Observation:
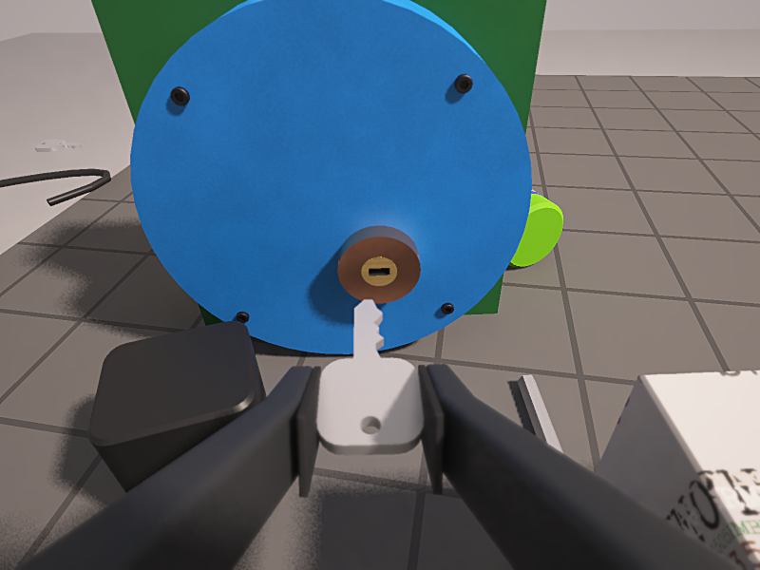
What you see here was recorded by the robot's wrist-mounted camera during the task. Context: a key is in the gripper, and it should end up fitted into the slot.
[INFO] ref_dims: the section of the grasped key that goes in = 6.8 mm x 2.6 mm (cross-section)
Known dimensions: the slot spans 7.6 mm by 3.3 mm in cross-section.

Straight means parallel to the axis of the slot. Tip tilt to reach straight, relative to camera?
3° away from the camera.
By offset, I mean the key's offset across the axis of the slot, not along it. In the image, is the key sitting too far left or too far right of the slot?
Left
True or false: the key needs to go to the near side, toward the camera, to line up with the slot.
False
